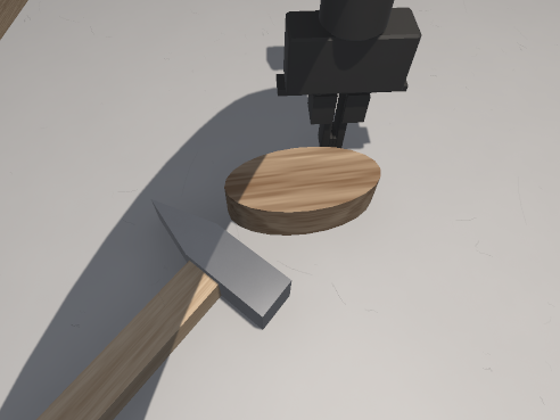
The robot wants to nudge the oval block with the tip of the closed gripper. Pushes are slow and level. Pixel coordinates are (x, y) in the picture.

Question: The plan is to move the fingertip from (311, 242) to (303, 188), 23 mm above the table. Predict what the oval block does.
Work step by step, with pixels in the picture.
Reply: In the picture, it goes mostly up.
The center of mass is at (301, 190).
The push's line passes through the center of mass.
Pushing up, through the center of mass, slides it with almost no turn.
Answer: It slides along with almost no turn.
